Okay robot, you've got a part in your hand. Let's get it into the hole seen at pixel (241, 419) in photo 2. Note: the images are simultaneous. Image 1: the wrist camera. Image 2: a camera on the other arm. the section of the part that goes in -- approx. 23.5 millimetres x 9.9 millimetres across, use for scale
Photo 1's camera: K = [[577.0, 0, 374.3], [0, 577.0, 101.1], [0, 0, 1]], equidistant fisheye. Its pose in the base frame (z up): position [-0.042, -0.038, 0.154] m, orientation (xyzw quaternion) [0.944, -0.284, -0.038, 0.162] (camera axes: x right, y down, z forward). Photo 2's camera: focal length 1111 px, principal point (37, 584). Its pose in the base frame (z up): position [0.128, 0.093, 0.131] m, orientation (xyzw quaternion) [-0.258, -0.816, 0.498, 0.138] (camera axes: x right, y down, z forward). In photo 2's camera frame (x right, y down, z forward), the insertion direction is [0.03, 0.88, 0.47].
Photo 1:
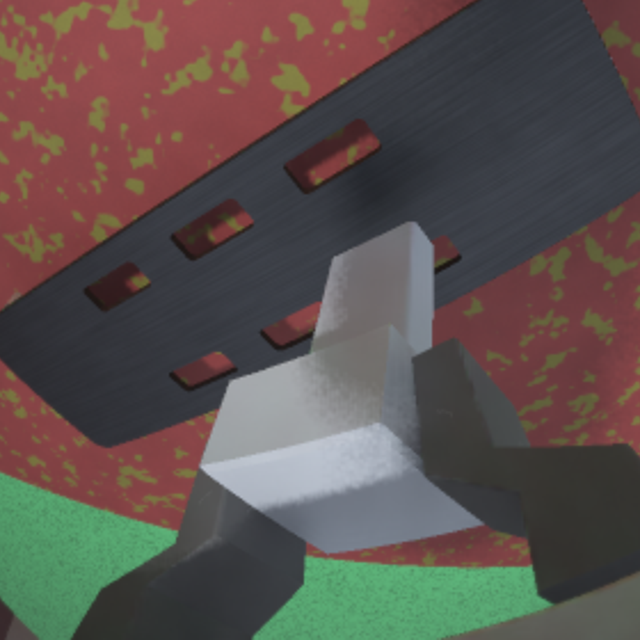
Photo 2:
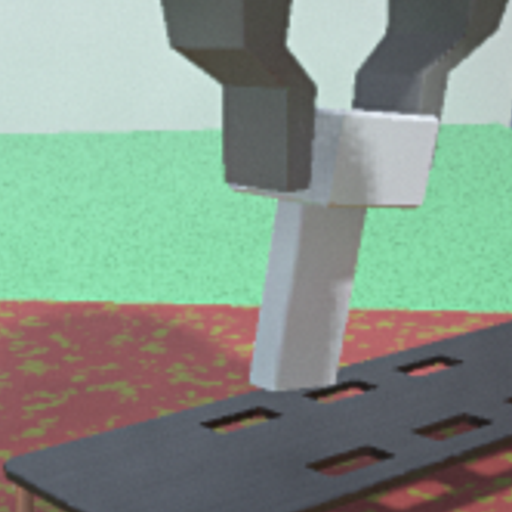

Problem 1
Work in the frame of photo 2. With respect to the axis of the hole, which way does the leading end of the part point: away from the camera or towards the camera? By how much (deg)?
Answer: towards, 5°
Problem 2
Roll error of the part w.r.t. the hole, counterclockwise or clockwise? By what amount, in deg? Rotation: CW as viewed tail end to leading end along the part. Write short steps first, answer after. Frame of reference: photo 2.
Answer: Across its leading end, its midline runs from (278, 378) to (306, 387)
Matched to the hole, that would run from (278, 378) to (306, 387)
So it's rolled about 0°
Final answer: 0°
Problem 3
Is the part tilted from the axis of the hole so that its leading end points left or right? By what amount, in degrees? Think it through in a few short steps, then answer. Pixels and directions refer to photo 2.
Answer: Leading end at (292, 383)
50 mm back along its center line: (327, 179)
If it were straight, that would be at (307, 179)
The difference has a component of 19.8 px right
At about 4.26 px/mm, that's 19.8 / 4.26 = 4.6 mm
Its tail end leans asin(4.6 / 50) = 5° that way, so its leading end points left
Final answer: left, 5°
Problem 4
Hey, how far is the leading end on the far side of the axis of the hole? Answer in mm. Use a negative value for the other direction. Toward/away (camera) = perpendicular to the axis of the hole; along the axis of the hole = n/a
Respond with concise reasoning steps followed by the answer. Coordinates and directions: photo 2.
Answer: Photo 2: leading end at (292, 383), hole at (241, 419)
Photo 1: leading end at (381, 254), hole at (416, 267)
Let g be the gap along the axis, d the offset away from photo 2's camera, and s the offset to the right in photo 2
s ≈ 12.7 mm
In photo 2 it looks 9.7 mm out along the axis: 0.94 g + 0.33 d - 0.01 s = 9.7
In photo 1 it looks -4.1 mm out along the axis: 0.59 g + 0.76 d - 0.29 s = -4.1
Solving: g = 14.6 mm, d = -11.9 mm
Final answer: -11.9
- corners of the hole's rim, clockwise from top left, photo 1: (369, 274), (445, 233), (463, 259), (389, 298)
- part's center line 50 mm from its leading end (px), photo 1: (358, 428)
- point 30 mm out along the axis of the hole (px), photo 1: (427, 342)
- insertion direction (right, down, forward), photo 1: [-0.02, -0.33, 0.94]
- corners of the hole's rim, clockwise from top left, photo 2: (196, 423), (260, 405), (285, 415), (222, 433)
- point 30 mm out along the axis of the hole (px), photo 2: (247, 311)
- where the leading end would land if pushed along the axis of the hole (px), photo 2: (288, 436)
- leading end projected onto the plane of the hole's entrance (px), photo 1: (380, 222)
